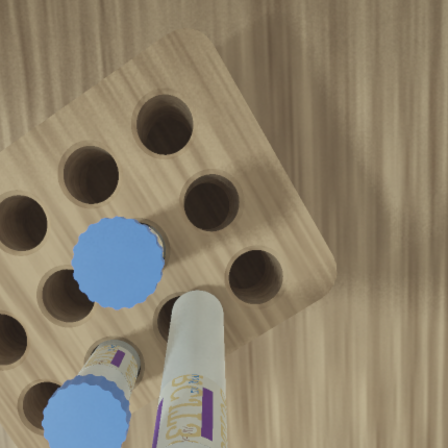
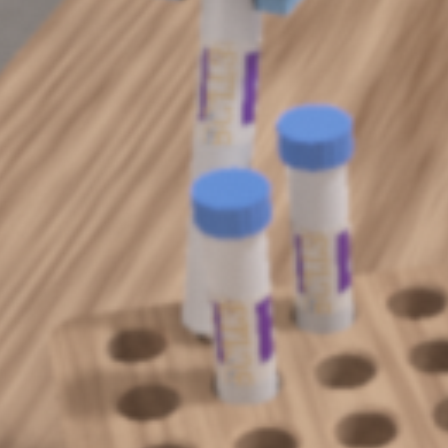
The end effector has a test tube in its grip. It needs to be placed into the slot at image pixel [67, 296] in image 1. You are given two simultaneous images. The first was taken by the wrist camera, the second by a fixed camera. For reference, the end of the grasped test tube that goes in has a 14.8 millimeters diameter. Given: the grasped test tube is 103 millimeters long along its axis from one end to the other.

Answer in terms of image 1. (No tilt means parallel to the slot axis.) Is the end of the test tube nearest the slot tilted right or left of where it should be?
right
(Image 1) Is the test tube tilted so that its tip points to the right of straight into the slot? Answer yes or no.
yes
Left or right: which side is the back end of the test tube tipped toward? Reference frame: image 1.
Left
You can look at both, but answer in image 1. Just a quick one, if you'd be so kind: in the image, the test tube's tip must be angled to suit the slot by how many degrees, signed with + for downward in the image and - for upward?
+15°
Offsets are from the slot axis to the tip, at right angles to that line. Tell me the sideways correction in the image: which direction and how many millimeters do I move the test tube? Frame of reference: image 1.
Left, 38.0 mm
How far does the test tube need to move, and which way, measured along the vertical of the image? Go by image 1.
4.4 mm toward the top
